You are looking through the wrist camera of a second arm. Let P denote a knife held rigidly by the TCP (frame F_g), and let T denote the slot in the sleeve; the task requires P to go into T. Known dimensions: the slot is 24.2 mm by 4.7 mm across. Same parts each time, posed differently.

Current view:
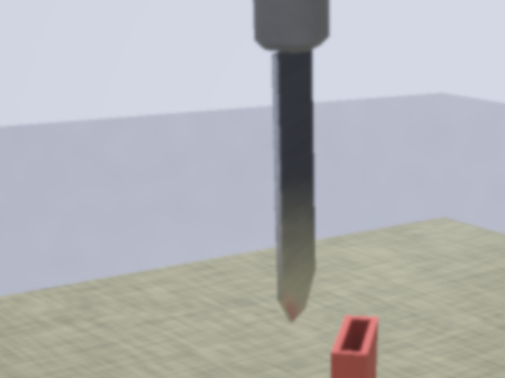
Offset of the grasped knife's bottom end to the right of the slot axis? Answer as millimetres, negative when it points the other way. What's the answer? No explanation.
-14

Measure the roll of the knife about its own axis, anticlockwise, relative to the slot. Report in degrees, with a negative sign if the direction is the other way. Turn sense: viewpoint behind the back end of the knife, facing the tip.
-12

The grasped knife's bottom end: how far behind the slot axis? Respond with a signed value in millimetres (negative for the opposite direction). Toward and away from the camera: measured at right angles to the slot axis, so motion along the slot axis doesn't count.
2

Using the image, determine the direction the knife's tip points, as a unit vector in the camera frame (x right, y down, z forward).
[-0.02, 0.96, 0.29]

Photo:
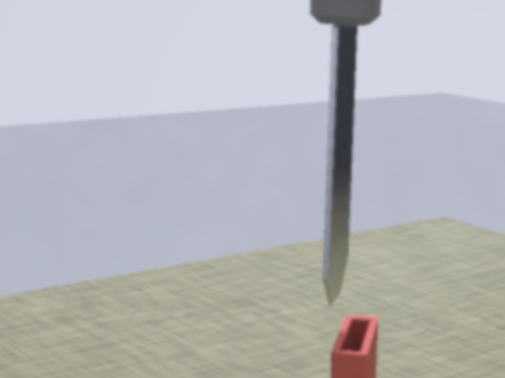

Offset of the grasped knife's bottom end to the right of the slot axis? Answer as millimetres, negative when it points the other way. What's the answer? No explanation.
-5

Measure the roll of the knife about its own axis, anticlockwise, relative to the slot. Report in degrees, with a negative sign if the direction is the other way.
-6

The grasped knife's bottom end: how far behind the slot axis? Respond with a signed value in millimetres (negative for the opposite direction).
-2

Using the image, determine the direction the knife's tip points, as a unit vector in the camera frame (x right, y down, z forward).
[-0.06, 0.97, 0.22]

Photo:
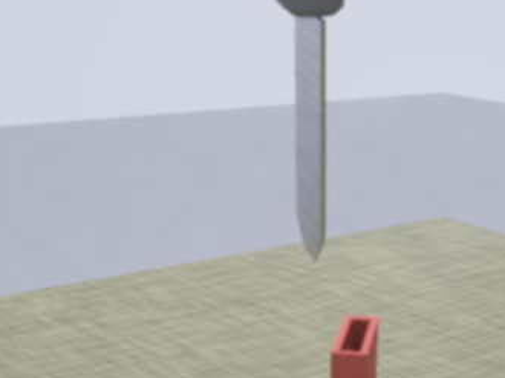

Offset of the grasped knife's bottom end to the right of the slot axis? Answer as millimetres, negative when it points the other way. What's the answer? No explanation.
-12

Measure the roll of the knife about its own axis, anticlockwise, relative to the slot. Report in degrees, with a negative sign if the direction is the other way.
26

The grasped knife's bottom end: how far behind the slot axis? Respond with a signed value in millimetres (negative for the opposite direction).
31

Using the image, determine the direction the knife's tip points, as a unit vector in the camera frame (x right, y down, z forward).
[-0.04, 0.93, 0.36]

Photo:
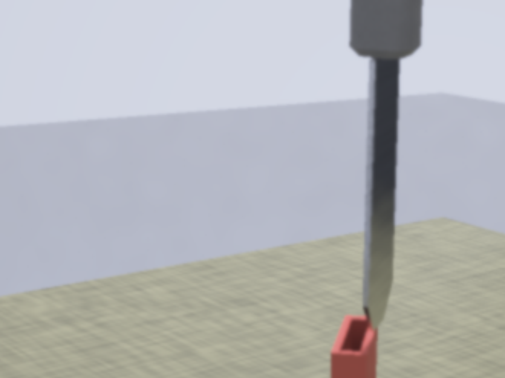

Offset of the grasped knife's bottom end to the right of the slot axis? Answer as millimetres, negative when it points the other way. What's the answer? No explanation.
5

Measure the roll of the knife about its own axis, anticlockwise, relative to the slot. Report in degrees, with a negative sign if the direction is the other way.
-11

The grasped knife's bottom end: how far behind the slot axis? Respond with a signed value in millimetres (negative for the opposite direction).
0

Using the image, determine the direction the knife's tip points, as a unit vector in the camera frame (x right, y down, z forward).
[-0.04, 0.97, 0.23]

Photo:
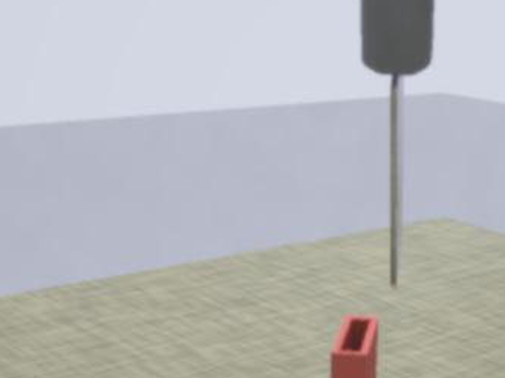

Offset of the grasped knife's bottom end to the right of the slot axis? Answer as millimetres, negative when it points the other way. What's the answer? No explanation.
9

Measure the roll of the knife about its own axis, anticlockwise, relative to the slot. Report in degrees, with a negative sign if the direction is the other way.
1

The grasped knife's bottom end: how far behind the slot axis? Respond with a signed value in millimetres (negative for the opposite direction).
10

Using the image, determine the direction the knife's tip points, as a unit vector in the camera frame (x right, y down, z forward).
[-0.03, 0.76, 0.65]
